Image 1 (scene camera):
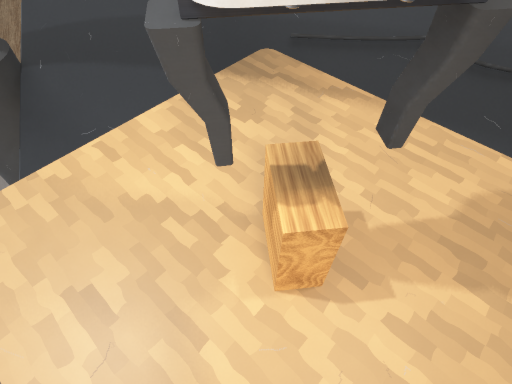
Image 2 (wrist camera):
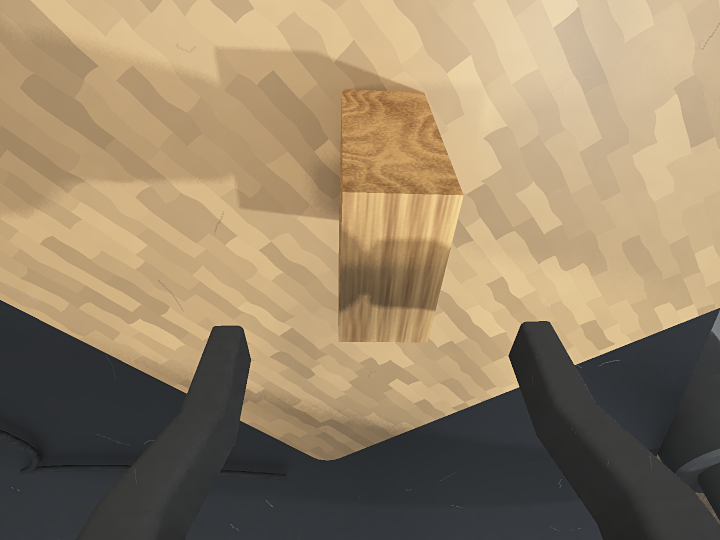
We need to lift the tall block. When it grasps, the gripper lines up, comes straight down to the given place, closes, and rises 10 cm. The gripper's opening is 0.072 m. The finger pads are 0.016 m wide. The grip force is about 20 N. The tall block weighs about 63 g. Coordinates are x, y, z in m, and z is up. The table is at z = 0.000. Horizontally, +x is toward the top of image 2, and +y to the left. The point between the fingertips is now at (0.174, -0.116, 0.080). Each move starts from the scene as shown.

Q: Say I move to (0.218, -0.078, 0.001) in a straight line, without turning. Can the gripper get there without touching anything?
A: No

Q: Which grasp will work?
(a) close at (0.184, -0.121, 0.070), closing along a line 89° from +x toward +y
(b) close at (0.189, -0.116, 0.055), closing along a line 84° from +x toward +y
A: (b)

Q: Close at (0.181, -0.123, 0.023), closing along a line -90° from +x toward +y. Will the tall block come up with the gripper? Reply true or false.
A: true

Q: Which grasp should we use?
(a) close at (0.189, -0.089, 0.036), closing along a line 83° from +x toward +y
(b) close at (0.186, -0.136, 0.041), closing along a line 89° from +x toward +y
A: (b)

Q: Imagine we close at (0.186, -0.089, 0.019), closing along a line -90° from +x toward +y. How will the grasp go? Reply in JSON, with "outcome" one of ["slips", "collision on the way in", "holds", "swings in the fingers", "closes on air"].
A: {"outcome": "collision on the way in"}
